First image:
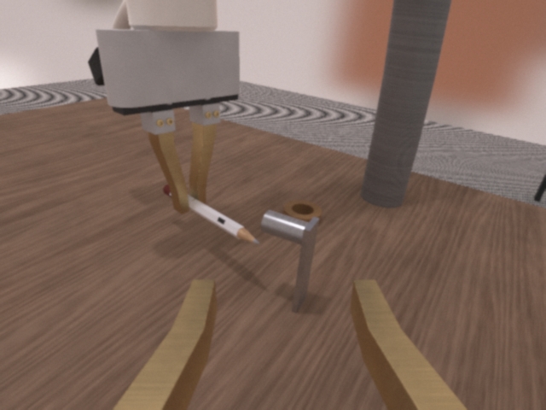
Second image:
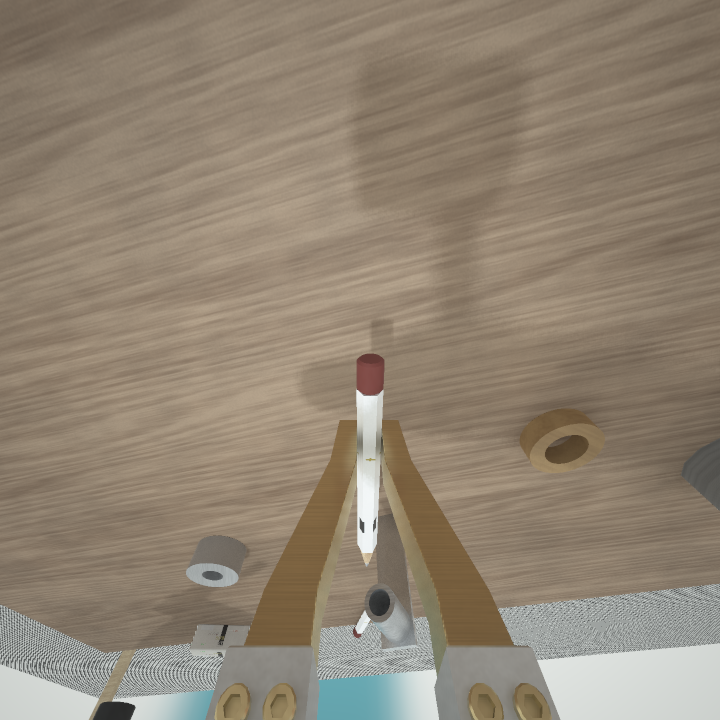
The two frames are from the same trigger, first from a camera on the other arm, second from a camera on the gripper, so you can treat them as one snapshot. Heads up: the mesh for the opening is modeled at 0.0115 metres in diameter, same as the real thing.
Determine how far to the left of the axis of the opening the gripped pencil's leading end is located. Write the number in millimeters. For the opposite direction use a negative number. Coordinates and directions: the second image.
6.0
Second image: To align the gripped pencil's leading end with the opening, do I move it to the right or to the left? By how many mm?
Right, 6.0 mm
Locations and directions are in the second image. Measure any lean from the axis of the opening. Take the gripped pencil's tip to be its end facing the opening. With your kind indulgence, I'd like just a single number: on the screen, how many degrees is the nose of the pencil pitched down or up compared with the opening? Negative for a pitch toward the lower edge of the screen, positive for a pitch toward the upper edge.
-4.5°
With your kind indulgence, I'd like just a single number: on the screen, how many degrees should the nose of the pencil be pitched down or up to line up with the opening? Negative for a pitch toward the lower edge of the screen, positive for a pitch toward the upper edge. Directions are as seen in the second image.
+4.5°
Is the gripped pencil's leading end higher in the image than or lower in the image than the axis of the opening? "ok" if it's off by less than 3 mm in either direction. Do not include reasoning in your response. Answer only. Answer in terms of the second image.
Higher
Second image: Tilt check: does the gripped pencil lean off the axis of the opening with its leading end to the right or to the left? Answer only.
Left
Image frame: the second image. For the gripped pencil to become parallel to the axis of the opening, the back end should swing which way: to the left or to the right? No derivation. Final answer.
Left
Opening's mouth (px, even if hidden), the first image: [266, 221]
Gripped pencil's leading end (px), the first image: [258, 243]
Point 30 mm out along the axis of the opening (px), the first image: [231, 209]
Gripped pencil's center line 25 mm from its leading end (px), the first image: [237, 230]
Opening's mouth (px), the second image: [379, 602]
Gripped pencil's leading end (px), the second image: [366, 565]
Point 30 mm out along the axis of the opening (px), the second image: [359, 577]
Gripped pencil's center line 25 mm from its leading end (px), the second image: [367, 538]
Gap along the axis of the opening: 1.8 mm
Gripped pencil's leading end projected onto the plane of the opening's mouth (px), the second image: [367, 567]
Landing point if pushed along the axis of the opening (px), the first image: [261, 244]
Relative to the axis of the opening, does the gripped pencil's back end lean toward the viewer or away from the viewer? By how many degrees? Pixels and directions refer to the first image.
Away, 18.8 degrees
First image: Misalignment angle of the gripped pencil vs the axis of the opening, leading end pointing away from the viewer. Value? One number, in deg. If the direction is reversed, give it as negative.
-18.8
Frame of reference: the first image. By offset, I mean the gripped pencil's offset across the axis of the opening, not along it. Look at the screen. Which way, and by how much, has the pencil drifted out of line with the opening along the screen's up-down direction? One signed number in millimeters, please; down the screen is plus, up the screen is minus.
+17.3 mm
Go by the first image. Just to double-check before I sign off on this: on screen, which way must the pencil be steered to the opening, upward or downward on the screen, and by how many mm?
Upward, 17.3 mm
